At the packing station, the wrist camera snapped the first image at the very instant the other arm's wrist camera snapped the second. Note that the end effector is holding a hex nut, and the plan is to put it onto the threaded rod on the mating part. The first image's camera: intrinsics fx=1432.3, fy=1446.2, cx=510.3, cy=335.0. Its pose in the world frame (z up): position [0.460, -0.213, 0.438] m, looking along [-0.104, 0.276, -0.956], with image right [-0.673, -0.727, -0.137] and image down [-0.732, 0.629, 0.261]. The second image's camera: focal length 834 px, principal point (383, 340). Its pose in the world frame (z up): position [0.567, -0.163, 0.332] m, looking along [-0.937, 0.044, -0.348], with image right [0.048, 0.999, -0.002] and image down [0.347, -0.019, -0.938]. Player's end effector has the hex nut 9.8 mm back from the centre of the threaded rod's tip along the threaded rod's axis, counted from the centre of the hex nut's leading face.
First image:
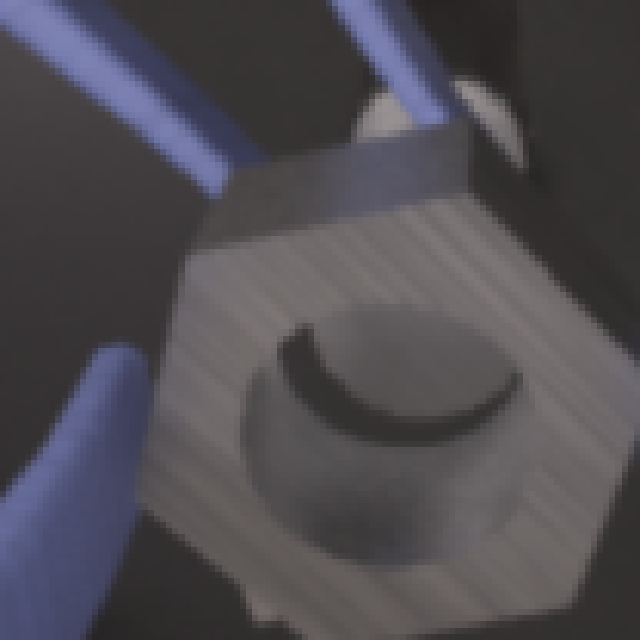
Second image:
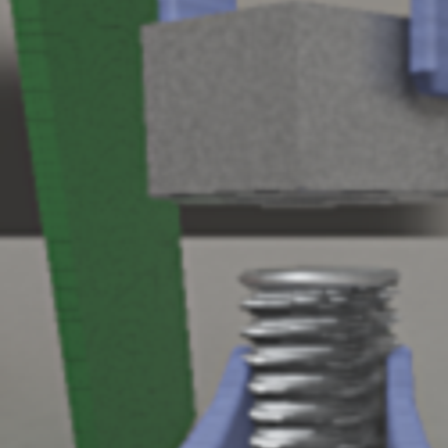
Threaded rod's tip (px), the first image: (423, 321)
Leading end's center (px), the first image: (403, 334)
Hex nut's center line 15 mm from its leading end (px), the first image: (394, 409)
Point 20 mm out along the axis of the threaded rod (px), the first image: (415, 415)
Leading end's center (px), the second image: (310, 200)
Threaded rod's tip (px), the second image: (319, 270)
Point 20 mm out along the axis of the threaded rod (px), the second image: (317, 126)
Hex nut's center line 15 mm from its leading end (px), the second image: (307, 87)
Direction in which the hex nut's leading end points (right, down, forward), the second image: [0.01, 0.99, 0.13]
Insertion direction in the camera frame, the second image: [0.01, 0.99, 0.13]
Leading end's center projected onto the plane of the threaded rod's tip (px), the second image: (311, 271)
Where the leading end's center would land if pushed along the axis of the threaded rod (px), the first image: (408, 293)
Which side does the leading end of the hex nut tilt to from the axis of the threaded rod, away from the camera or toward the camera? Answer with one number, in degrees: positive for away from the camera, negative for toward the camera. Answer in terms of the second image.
0
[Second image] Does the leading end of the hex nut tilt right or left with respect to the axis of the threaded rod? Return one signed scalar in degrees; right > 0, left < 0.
0
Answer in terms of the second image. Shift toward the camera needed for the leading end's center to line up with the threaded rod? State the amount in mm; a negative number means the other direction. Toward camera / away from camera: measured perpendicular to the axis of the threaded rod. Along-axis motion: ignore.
-3
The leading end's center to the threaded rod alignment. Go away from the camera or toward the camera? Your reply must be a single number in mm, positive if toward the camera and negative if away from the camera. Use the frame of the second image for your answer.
-3
